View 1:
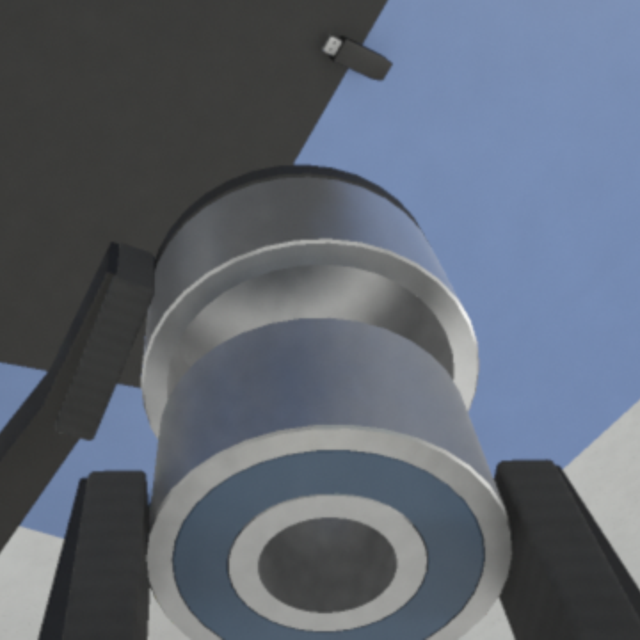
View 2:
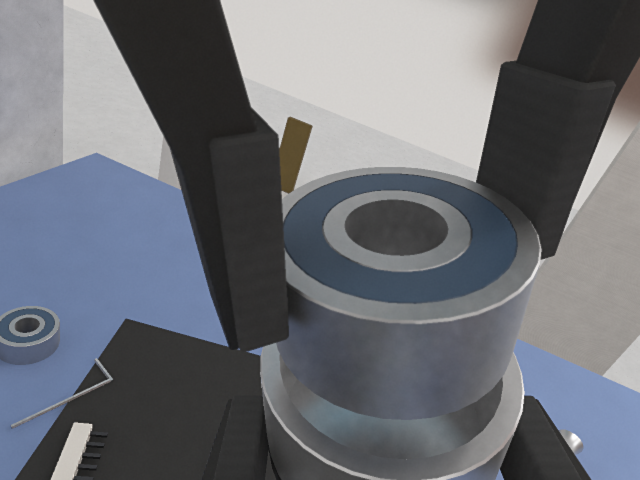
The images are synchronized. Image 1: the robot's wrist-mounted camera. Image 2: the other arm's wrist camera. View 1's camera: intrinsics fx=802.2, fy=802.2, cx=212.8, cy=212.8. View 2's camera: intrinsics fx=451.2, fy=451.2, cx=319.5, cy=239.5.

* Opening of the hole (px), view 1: (310,388)

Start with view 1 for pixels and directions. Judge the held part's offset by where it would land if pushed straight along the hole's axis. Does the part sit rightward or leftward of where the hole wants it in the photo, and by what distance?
Leftward, 1 mm
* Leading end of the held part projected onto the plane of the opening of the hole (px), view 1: (302,391)
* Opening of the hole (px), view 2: (388,354)
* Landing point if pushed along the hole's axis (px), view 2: (384,358)
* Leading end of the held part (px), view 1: (312,445)

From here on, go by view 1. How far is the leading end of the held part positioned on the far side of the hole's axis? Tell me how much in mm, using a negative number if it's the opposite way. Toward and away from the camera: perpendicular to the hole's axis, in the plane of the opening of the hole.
0

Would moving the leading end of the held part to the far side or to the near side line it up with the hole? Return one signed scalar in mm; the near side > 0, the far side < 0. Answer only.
0
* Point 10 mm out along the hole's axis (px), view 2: (392,319)
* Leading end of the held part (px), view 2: (389,315)
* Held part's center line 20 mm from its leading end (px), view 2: (395,228)
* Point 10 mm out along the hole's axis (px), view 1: (319,432)
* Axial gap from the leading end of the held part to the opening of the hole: 12 mm

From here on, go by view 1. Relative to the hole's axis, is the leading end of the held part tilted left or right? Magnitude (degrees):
Right, 2°
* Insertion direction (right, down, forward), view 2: [0.00, 0.83, 0.56]
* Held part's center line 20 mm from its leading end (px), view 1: (326,561)

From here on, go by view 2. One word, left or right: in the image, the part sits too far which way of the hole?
left

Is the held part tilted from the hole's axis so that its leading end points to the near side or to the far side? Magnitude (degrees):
Far side, 1°
